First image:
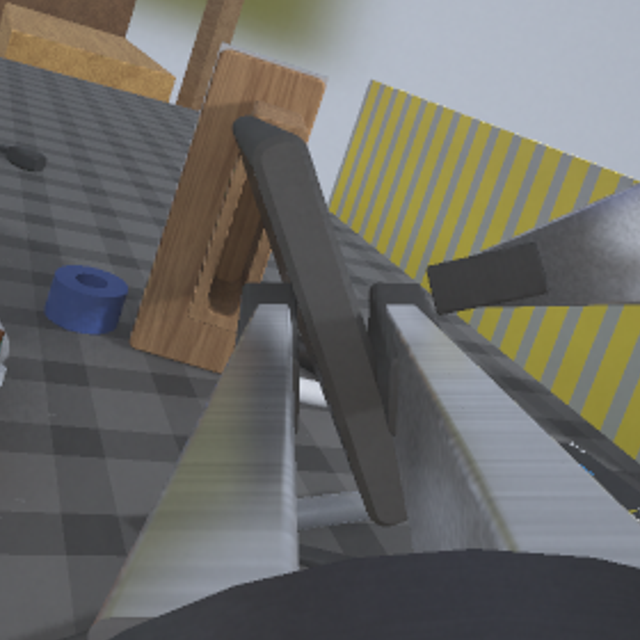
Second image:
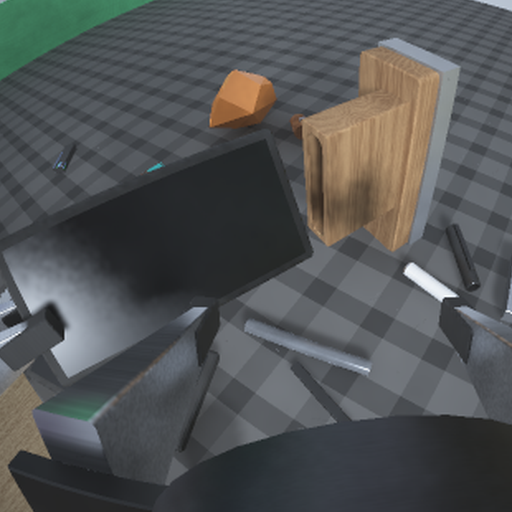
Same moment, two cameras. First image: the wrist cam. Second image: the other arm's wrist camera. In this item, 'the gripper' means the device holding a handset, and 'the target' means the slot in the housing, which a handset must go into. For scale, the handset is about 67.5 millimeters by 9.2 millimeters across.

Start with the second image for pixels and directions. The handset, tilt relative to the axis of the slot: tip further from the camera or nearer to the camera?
further

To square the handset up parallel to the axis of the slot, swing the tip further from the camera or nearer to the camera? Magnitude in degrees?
6° nearer

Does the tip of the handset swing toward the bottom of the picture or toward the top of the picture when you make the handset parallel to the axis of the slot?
up

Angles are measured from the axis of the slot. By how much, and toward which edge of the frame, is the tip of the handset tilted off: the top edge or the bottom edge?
3° toward the bottom edge

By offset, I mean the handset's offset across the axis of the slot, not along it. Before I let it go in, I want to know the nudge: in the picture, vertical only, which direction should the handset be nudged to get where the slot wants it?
Down

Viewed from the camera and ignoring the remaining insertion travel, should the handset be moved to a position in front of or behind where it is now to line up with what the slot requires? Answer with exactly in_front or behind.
behind

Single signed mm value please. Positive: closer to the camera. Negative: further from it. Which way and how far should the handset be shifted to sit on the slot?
-13

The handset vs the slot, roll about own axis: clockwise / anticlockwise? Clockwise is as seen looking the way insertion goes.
anticlockwise

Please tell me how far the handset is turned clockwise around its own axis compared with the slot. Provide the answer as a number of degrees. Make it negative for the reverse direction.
-36

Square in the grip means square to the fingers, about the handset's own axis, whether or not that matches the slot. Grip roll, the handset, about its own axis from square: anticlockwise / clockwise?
anticlockwise

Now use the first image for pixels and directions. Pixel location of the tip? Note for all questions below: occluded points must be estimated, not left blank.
[273, 212]

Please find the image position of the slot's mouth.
[247, 226]

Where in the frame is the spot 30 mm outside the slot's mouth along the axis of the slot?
[244, 250]

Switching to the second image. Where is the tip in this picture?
[290, 193]

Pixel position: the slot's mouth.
[316, 189]

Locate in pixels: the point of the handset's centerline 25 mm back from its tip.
[246, 213]

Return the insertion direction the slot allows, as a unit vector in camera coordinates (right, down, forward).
[0.81, -0.45, 0.37]

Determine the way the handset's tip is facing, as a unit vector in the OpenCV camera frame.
[0.78, -0.40, 0.47]

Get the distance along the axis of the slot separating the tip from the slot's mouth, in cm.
1.9

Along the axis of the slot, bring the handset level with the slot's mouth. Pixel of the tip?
[322, 177]

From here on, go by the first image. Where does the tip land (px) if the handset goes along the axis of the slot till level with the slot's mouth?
[273, 199]

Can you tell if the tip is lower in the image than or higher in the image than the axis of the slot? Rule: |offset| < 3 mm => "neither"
higher
